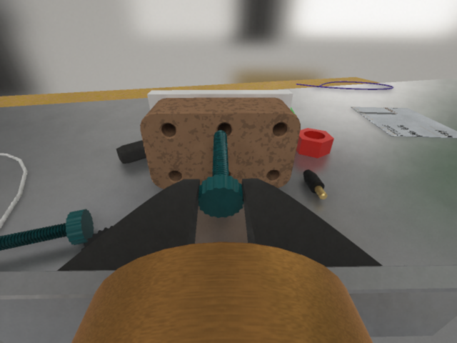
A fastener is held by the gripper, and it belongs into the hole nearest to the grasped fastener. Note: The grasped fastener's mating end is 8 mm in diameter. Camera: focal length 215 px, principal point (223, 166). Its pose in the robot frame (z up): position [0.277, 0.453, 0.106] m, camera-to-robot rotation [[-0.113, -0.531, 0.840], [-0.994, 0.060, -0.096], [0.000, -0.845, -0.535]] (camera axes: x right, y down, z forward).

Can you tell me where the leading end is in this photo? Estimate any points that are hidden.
(220, 135)
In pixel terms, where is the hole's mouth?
(224, 130)
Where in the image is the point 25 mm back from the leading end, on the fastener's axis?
(220, 162)
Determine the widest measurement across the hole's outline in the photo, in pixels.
15
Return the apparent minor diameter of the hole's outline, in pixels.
14
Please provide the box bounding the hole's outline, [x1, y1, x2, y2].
[217, 123, 231, 137]
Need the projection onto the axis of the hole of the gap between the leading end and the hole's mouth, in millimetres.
5.2
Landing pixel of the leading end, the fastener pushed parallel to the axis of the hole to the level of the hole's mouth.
(220, 132)
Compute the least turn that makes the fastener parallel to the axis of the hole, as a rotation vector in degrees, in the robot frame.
[1, 8, 0]
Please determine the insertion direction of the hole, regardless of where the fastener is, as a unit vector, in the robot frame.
[1.00, -0.10, 0.00]
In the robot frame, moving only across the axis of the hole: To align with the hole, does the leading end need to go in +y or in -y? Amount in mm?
2.6 mm -y
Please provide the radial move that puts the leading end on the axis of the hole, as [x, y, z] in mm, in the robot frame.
[-0.3, -2.6, 1.2]
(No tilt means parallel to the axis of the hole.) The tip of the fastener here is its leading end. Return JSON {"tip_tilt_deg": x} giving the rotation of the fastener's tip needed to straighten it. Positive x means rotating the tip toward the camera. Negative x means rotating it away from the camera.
{"tip_tilt_deg": -8}
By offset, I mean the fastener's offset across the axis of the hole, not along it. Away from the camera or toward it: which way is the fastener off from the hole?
away
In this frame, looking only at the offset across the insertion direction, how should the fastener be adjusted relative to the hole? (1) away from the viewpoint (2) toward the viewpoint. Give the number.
2
